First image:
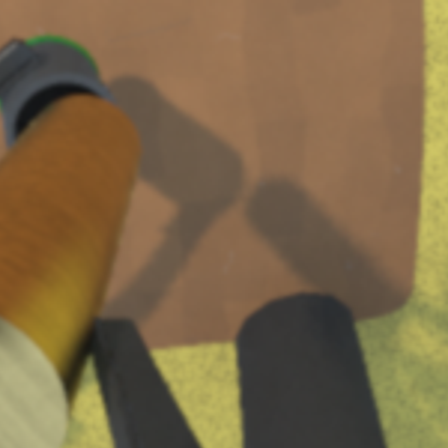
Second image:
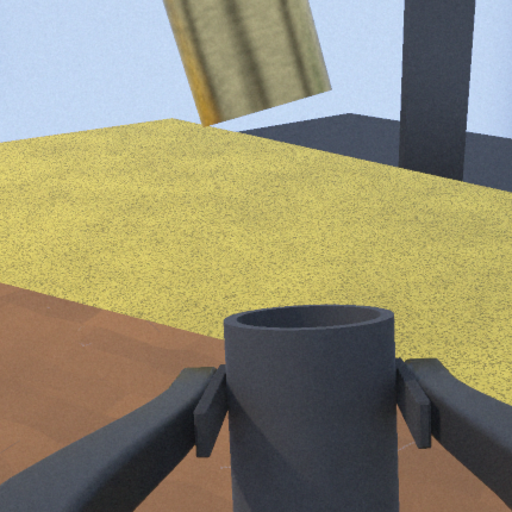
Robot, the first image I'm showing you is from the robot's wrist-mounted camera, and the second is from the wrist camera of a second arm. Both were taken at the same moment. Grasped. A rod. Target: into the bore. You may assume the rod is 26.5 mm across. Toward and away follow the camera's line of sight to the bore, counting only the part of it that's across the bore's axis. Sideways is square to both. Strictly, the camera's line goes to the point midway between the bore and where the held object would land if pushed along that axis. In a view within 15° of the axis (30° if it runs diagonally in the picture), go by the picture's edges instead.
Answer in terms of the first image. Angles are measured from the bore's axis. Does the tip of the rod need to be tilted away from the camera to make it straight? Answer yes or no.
no

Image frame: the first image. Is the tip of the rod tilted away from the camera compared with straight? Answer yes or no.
yes

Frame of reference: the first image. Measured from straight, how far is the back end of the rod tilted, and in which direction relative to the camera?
10°, toward the camera

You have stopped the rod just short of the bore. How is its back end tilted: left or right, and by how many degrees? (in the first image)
Left, 13°

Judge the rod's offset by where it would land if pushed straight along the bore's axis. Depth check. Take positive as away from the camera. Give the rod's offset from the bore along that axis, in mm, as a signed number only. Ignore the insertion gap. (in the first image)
-7.8
